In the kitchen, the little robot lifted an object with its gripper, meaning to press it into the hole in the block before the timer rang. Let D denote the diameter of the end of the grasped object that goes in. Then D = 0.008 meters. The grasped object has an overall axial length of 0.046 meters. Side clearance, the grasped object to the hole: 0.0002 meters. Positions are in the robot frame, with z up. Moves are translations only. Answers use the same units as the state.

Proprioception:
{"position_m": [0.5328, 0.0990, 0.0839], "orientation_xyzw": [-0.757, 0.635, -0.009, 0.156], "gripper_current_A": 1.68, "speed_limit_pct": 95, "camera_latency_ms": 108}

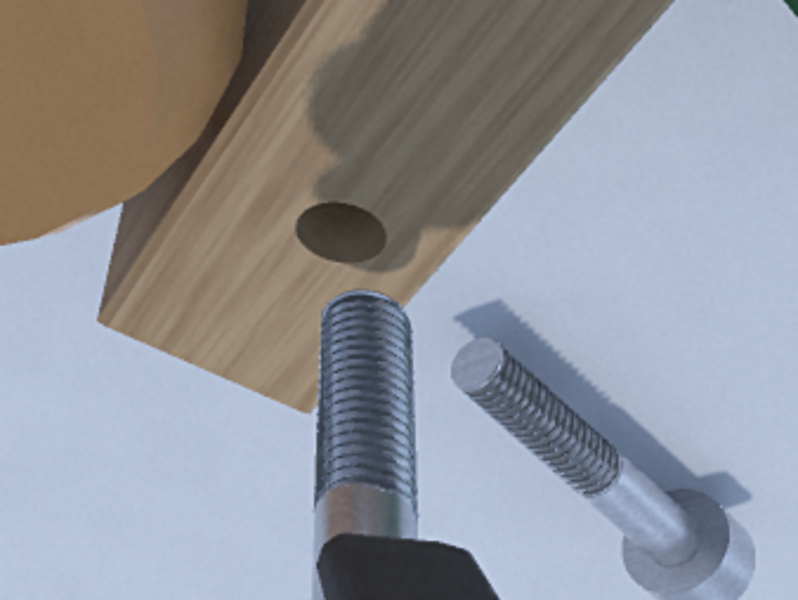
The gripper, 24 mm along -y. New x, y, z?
[0.5328, 0.0750, 0.0839]
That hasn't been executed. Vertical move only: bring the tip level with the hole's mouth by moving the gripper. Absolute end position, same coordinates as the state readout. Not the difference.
[0.5328, 0.0990, 0.0763]
